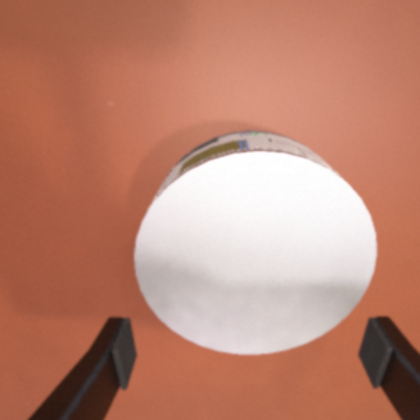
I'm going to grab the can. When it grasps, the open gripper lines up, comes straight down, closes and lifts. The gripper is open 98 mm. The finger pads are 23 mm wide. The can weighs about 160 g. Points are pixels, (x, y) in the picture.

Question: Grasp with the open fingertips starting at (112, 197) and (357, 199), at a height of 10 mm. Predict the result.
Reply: It's held firmly, and lifts cleanly.
